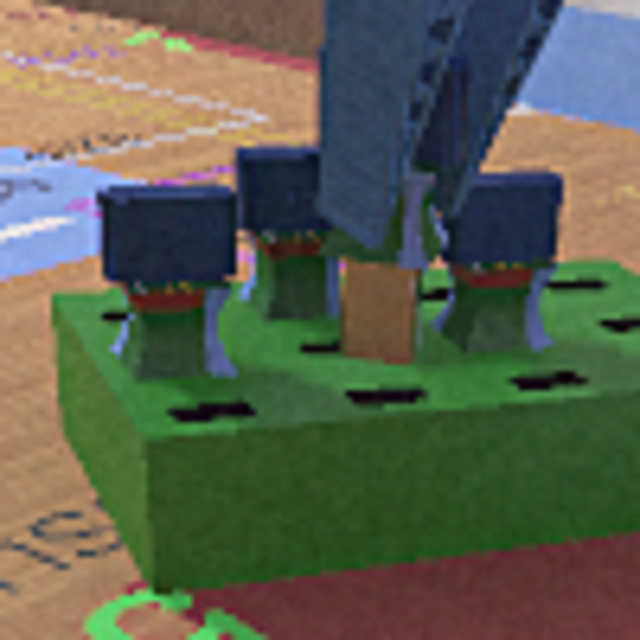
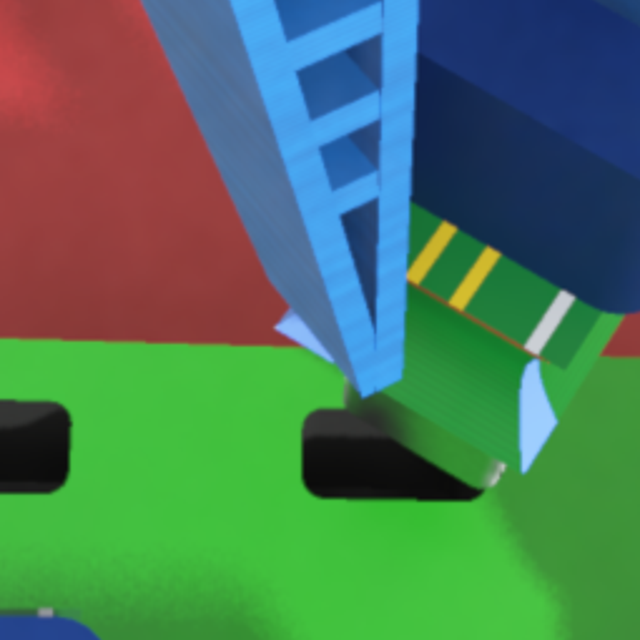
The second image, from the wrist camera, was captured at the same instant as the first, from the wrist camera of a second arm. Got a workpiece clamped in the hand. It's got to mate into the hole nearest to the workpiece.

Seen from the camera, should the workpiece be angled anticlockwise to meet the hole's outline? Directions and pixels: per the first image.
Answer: Yes
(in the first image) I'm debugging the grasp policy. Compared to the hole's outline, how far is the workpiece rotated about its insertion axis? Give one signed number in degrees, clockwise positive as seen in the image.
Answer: 32.3°
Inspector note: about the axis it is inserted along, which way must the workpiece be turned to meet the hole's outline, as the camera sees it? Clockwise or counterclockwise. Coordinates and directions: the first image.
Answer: counterclockwise
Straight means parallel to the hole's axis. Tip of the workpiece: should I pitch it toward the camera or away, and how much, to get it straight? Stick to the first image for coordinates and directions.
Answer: Toward, 3.1°
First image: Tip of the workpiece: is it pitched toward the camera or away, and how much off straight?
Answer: Away, 3.1°
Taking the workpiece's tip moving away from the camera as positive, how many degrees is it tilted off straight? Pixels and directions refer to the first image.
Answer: 3.1°
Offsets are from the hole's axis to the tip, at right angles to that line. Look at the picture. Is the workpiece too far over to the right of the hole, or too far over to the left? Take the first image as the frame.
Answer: left
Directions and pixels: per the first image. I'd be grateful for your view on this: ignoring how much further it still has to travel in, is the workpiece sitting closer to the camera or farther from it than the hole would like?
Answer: closer
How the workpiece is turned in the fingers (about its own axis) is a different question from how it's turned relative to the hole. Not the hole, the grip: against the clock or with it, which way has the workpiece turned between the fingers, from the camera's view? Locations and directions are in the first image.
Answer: against
